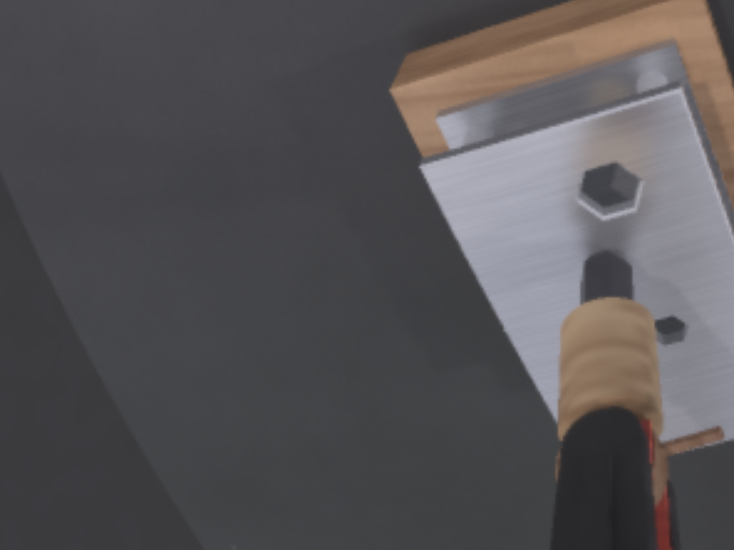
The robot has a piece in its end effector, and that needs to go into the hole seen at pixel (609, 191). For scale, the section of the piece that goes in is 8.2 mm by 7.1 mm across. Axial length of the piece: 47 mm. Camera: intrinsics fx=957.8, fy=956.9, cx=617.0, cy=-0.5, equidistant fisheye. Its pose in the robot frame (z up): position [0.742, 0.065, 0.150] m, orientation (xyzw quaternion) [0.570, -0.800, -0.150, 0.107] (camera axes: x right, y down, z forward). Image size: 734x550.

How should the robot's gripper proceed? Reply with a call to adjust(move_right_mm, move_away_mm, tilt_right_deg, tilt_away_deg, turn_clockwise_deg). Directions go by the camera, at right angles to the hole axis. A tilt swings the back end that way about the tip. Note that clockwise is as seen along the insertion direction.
adjust(0.4, -12.6, -2, -2, 3)
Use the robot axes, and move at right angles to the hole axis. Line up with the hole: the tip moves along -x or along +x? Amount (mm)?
+x, 11.7 mm
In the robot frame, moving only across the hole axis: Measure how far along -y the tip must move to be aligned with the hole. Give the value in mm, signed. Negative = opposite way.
4.7
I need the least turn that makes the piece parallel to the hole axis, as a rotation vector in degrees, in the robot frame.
[-1, 2, 0]
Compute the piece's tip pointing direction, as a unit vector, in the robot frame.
[0.04, 0.02, -1.00]
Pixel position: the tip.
(605, 262)
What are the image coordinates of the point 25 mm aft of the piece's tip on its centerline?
(609, 378)
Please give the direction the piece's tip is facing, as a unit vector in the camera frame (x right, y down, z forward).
[-0.03, -0.39, 0.92]
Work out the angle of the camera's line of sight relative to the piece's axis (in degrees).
39°
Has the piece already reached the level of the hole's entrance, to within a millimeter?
yes
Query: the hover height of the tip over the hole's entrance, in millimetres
0.7 mm
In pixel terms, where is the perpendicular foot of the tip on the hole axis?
(609, 194)
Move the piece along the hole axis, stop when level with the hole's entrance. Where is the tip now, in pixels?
(605, 259)
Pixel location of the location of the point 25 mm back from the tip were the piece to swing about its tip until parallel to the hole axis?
(603, 375)
